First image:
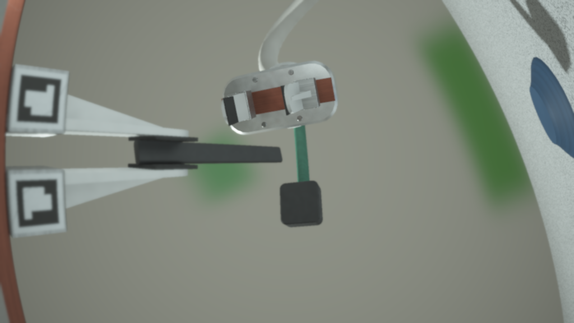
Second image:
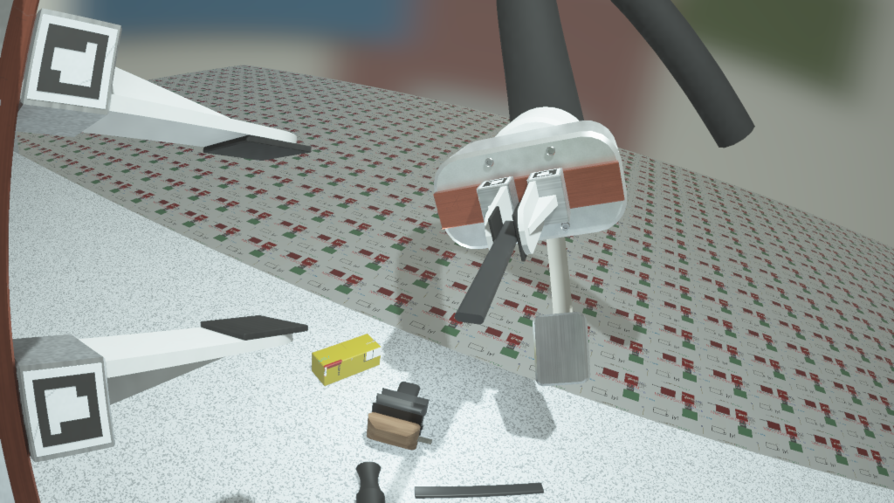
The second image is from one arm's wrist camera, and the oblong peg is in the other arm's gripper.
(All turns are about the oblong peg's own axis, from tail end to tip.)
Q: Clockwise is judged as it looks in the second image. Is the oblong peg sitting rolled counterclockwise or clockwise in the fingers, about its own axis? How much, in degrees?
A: Clockwise, 15°

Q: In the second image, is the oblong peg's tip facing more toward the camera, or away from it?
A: Toward

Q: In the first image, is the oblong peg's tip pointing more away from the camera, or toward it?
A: Away
